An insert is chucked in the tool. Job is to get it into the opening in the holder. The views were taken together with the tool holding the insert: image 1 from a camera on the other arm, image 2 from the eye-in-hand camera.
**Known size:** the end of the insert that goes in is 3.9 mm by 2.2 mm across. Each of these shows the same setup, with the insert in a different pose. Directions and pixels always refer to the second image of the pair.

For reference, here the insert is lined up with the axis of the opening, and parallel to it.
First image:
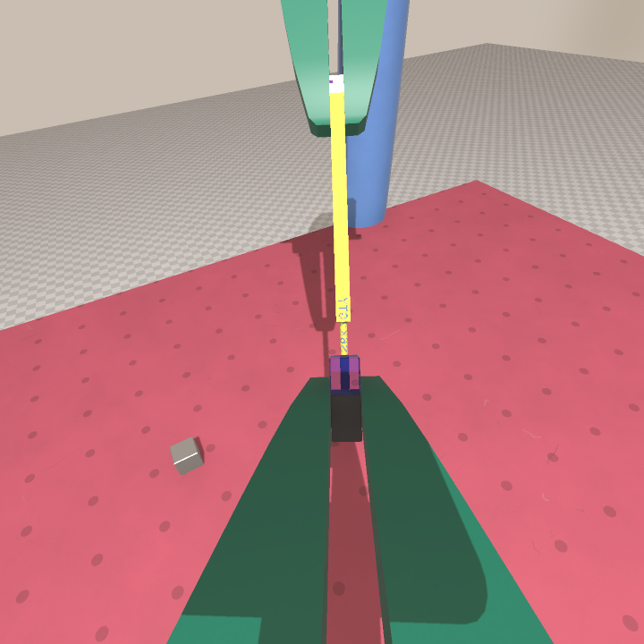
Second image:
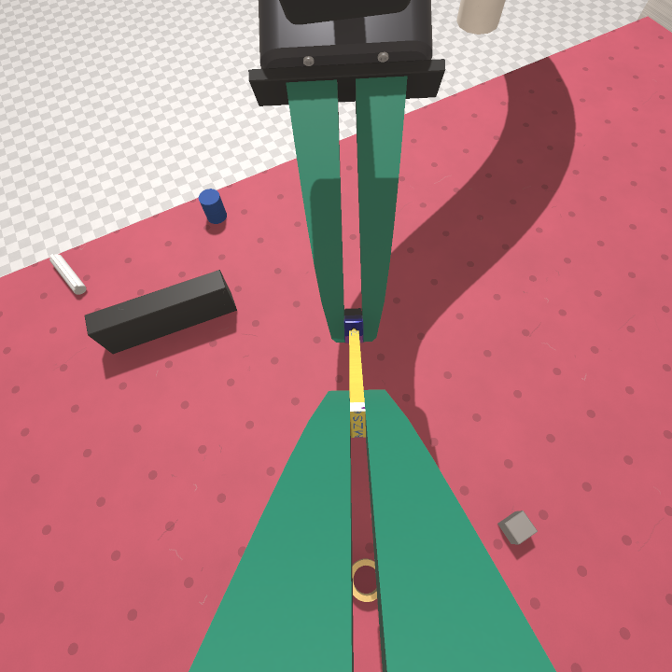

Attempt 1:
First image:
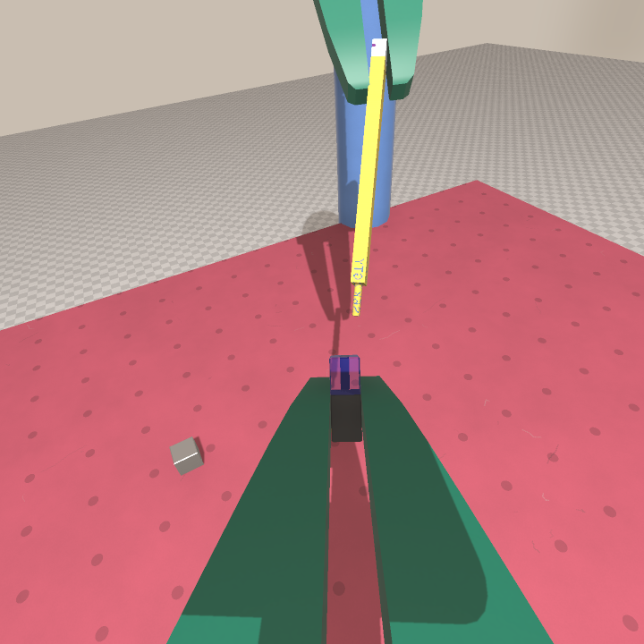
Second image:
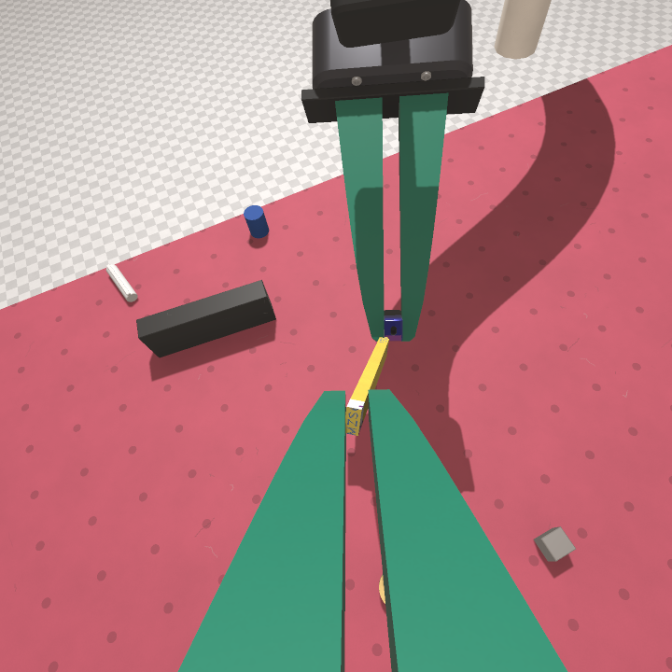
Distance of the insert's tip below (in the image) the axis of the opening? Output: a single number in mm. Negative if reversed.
2

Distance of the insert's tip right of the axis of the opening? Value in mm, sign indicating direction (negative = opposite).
-4

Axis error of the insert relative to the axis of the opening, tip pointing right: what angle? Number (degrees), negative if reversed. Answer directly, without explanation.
7

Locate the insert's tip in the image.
x=385, y=340

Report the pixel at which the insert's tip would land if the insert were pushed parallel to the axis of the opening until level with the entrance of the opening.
x=385, y=334

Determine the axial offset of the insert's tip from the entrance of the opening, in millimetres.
12 mm

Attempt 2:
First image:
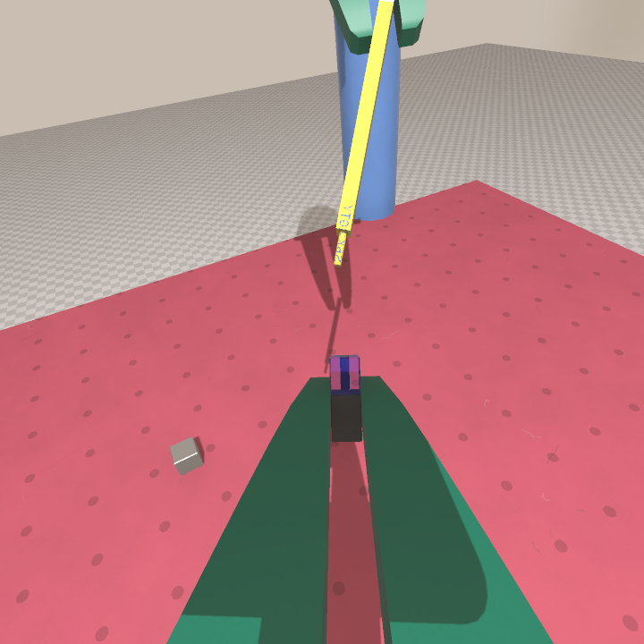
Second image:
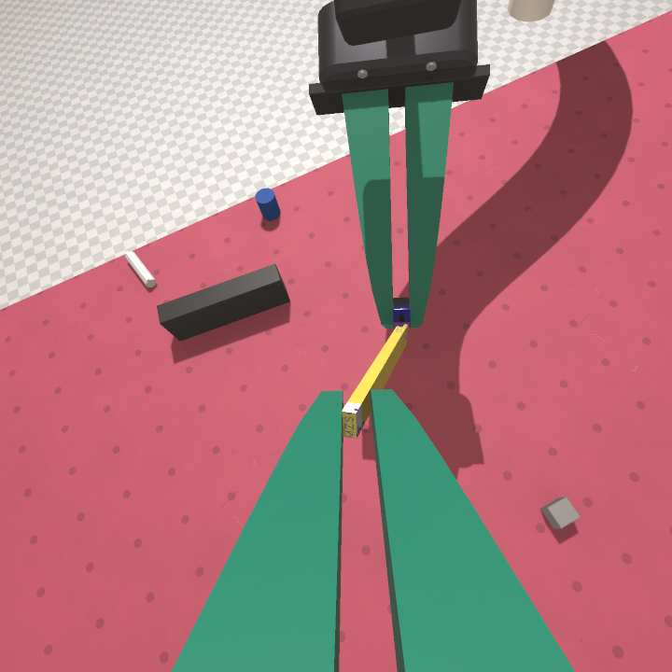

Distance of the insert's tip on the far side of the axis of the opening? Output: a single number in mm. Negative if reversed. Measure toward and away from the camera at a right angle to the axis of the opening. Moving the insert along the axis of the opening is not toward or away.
-4

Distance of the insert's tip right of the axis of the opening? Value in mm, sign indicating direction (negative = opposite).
2

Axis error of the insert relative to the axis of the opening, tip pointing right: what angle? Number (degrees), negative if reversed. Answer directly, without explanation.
12

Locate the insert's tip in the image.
x=405, y=328

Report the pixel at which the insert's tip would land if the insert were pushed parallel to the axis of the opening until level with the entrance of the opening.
x=404, y=311

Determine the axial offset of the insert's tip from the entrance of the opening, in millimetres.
26 mm

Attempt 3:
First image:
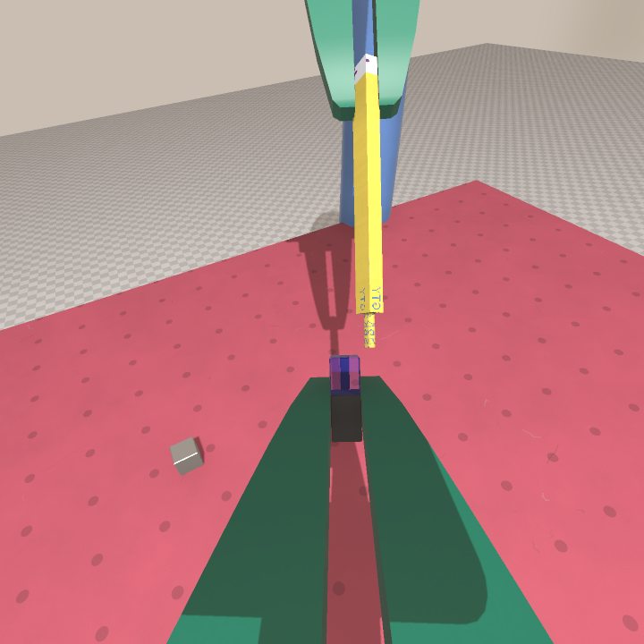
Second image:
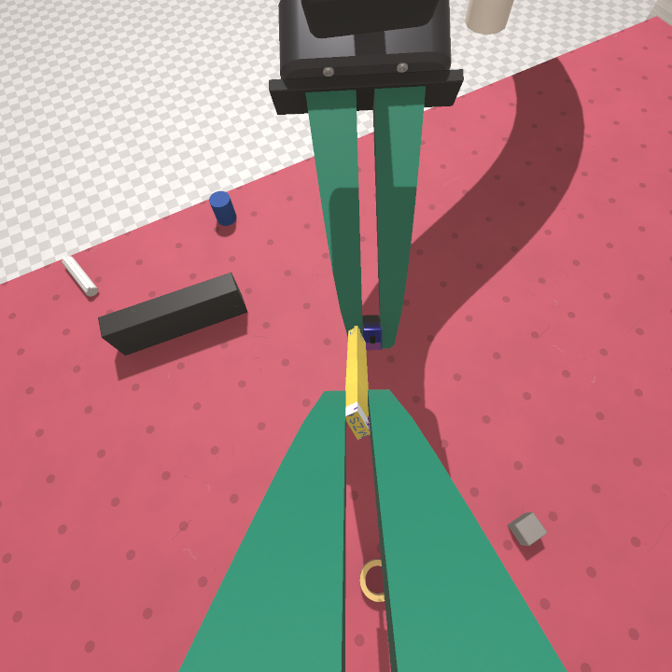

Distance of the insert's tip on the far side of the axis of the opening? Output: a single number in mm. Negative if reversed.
-7

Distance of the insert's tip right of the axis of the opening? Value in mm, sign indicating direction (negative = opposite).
-7

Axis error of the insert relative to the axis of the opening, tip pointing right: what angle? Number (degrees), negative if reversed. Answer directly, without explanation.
1

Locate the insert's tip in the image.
x=357, y=329

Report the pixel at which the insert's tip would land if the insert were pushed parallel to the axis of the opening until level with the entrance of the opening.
x=356, y=327

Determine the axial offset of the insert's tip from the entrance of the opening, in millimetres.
3 mm

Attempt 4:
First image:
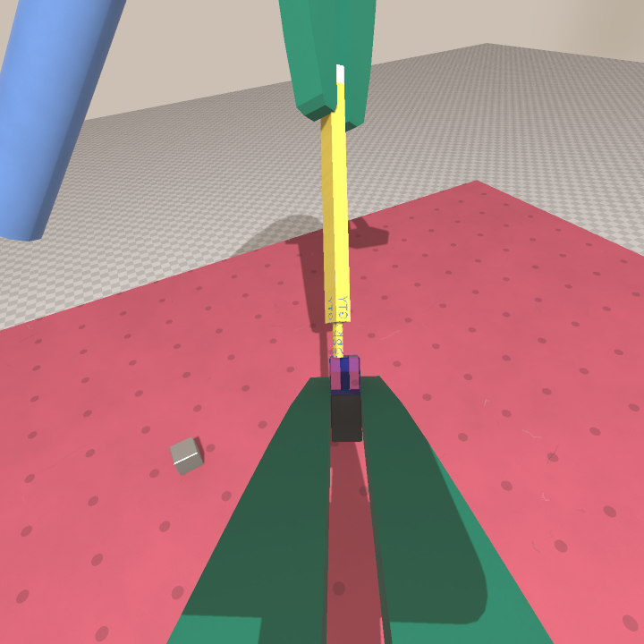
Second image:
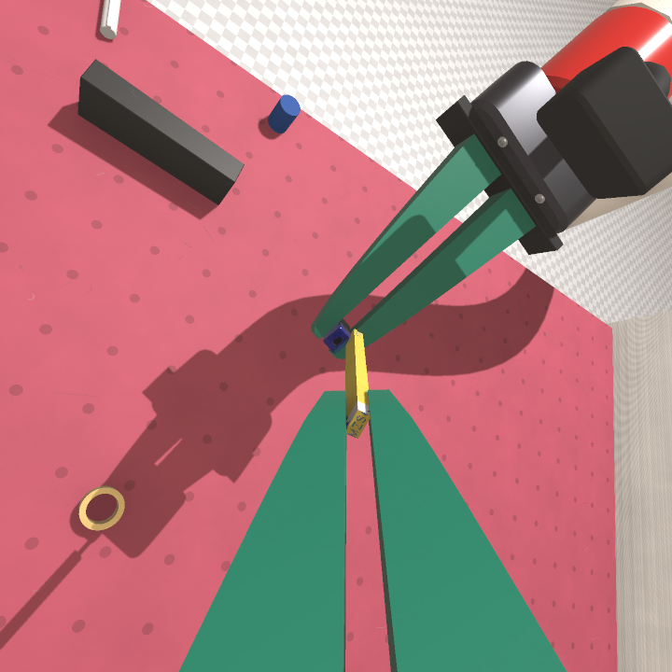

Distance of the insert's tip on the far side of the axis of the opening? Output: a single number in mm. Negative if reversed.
-3

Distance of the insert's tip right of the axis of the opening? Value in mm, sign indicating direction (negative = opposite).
8

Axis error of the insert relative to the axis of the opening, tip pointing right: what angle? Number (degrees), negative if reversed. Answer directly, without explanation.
2

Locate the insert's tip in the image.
x=353, y=332

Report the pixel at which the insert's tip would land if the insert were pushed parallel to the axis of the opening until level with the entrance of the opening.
x=353, y=332

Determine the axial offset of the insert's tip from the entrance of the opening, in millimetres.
0 mm
